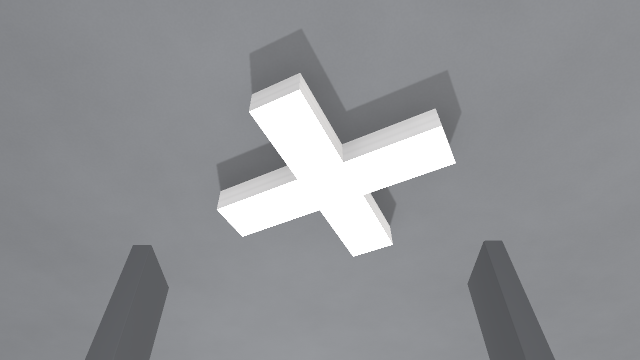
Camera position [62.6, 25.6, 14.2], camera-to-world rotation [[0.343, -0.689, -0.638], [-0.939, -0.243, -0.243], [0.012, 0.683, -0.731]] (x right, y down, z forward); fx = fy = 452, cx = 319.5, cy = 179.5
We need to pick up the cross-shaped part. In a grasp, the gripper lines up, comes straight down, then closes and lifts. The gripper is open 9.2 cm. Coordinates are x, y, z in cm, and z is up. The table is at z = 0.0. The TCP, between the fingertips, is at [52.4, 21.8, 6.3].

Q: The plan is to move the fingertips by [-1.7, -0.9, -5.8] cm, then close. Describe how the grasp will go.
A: It's held firmly, and lifts cleanly.

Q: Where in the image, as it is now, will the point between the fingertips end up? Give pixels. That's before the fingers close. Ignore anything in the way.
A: [323, 178]

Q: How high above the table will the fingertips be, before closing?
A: 0.4 cm

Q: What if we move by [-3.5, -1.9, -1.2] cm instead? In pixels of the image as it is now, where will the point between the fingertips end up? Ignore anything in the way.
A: [334, 302]

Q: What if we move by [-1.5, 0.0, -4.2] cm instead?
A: [303, 198]

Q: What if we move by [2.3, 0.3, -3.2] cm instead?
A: [332, 137]

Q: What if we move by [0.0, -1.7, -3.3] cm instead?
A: [361, 199]
